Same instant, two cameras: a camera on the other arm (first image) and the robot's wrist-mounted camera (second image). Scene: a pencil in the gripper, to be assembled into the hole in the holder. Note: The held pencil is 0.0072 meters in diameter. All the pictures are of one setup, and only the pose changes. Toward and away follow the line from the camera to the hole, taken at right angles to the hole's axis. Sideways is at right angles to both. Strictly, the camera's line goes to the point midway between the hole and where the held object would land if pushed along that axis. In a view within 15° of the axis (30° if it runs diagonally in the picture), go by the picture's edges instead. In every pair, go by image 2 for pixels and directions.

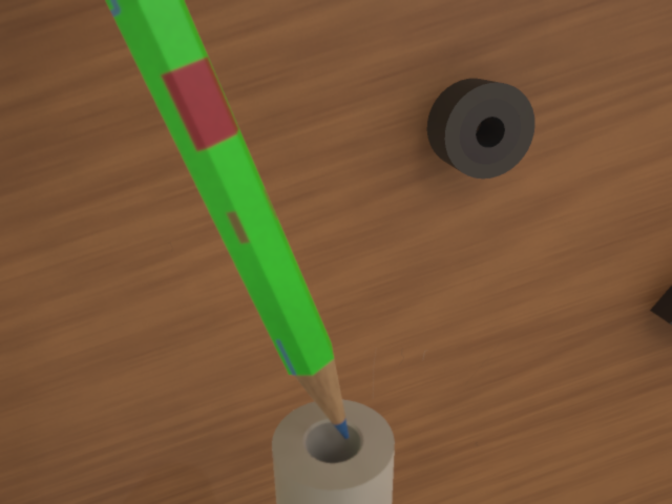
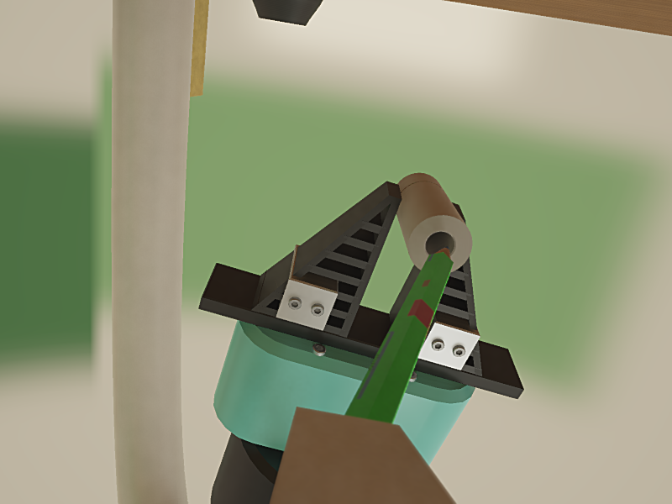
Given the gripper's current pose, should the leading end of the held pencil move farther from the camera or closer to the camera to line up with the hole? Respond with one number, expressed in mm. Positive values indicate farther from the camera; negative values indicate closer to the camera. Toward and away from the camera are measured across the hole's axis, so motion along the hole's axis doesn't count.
-1.3
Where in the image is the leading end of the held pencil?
(447, 247)
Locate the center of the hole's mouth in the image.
(440, 245)
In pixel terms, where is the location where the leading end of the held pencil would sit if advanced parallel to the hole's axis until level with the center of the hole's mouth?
(447, 247)

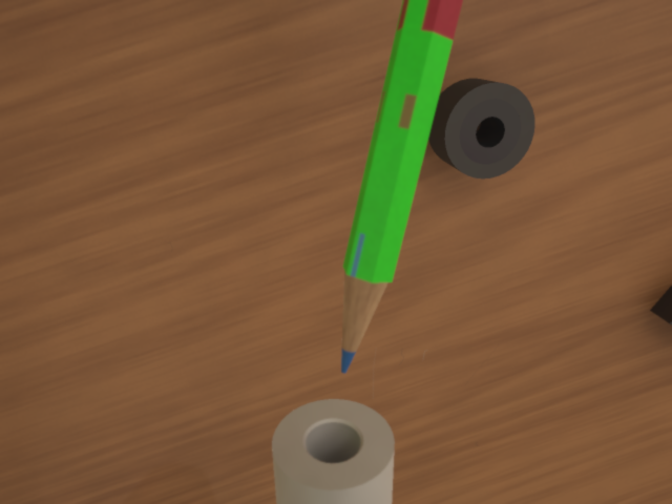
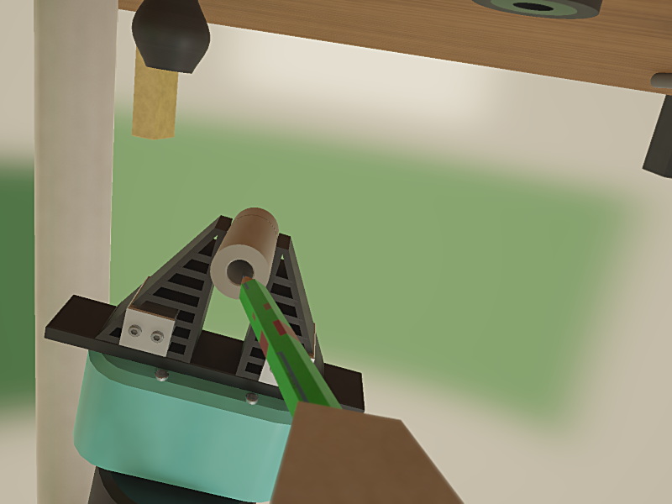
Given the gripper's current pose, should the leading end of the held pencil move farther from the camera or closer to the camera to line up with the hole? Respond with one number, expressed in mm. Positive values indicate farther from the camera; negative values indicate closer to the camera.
3.1
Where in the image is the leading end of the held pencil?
(244, 276)
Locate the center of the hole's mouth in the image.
(239, 272)
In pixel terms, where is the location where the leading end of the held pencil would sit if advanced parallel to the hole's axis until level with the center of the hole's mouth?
(247, 265)
